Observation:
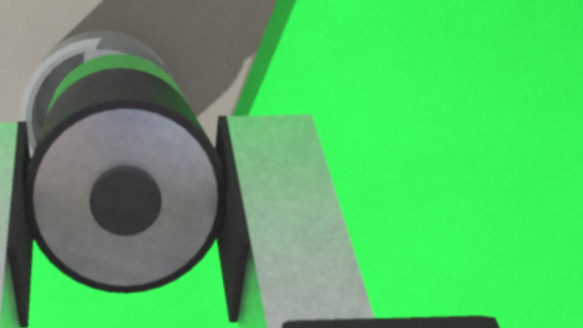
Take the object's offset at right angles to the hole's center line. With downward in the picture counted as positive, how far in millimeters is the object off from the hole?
-1.1 mm
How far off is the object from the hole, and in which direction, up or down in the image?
1.1 mm up
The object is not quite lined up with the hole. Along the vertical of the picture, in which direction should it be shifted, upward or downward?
Downward
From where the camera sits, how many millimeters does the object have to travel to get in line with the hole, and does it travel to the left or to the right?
3.0 mm, to the left
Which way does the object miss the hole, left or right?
right
